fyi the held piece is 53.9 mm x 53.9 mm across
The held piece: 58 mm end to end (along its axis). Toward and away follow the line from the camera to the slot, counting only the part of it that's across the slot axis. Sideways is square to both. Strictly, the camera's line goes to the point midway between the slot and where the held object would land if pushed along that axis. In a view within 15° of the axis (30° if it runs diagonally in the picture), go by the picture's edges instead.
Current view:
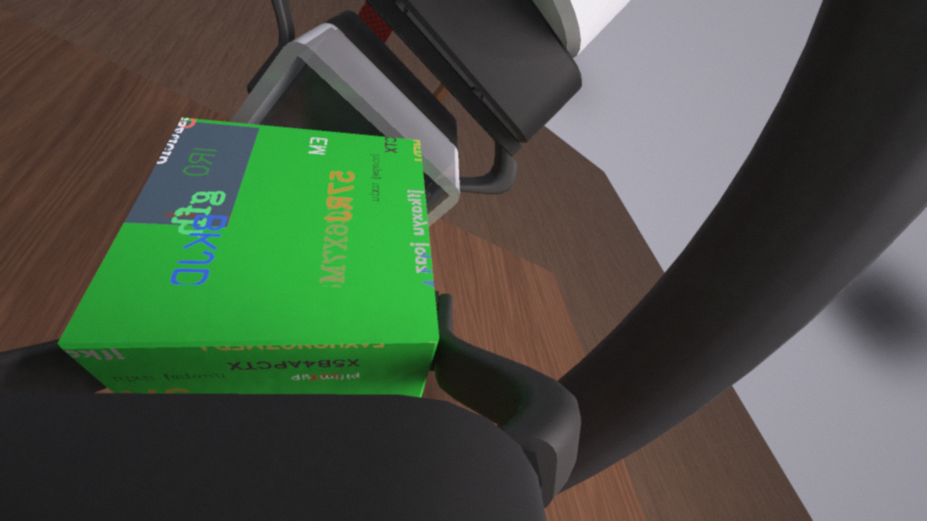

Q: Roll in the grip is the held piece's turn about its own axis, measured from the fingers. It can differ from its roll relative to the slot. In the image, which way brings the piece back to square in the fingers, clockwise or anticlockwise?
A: anticlockwise

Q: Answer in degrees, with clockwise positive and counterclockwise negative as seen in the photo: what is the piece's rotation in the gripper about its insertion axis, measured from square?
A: +11°

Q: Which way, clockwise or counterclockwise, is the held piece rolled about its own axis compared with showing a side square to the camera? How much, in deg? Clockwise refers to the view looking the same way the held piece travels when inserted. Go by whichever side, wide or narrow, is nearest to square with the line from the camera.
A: Counterclockwise, 10 deg

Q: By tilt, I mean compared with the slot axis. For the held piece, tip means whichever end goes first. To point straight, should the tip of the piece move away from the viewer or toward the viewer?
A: away

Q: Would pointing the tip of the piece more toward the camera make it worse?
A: Yes

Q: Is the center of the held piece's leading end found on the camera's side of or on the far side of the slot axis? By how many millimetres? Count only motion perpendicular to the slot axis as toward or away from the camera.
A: Far side, 0.1 mm

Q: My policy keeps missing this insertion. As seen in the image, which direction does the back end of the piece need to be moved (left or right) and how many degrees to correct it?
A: Left, 12 degrees

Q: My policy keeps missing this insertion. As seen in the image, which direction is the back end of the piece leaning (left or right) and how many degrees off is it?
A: Right, 12 degrees

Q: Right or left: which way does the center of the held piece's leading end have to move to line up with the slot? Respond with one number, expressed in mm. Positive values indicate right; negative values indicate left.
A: -0.1
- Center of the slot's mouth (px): (324, 193)
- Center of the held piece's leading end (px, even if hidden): (316, 209)
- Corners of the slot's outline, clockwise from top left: (298, 55), (449, 195), (342, 287), (196, 191)
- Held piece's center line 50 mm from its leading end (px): (293, 371)
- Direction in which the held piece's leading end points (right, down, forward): [-0.12, -0.77, 0.62]
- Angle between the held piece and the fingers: 32 deg
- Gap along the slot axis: 9.5 mm
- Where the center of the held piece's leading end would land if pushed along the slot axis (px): (324, 193)
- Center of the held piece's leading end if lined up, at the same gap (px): (316, 208)
